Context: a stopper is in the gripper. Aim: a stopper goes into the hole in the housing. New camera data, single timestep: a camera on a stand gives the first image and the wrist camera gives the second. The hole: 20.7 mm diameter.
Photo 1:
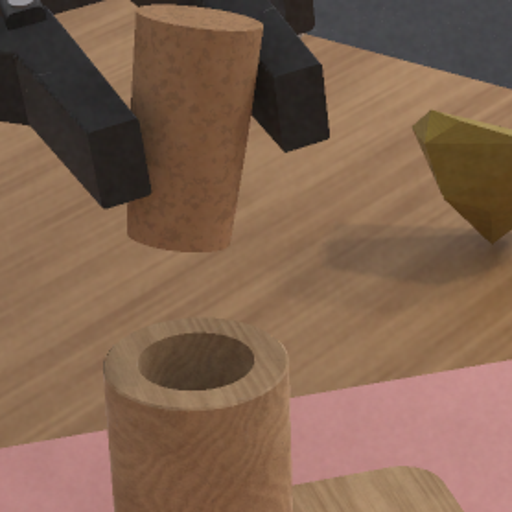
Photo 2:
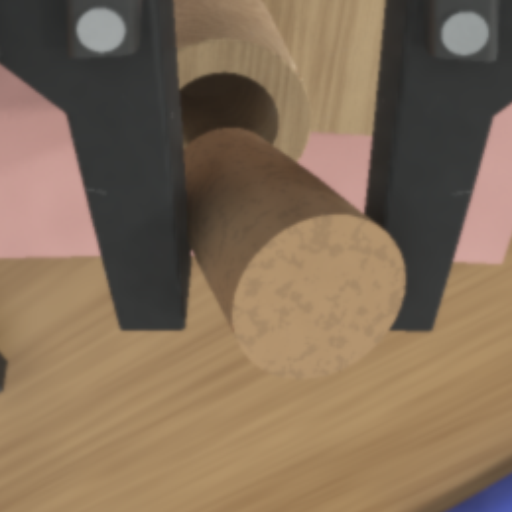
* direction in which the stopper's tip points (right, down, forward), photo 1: [-0.14, 0.93, 0.34]
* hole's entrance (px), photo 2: (221, 125)
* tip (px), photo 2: (225, 183)
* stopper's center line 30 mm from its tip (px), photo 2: (297, 270)
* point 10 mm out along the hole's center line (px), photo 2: (226, 150)
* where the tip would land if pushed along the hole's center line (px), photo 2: (212, 118)
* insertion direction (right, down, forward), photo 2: [-0.13, -0.71, 0.69]
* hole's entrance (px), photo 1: (196, 361)
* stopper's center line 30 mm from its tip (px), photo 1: (195, 63)
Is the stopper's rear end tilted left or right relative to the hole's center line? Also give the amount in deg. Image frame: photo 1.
right, 8°
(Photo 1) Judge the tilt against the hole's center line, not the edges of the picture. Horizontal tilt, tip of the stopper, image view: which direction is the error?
Left
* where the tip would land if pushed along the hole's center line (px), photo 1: (185, 359)
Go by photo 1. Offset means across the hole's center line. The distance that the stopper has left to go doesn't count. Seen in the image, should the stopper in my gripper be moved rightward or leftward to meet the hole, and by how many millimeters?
Rightward, 2 mm
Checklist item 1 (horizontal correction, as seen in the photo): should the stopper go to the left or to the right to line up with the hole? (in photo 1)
Right
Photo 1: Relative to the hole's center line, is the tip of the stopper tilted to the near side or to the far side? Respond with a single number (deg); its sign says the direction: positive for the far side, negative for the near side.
-11
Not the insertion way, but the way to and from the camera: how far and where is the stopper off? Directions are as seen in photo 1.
1 mm too far from the camera
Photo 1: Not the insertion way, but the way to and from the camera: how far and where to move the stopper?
1 mm closer to the camera
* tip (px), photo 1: (178, 237)
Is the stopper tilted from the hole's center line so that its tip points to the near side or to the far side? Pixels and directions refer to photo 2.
far side
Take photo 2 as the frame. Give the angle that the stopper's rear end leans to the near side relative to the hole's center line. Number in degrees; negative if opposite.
6
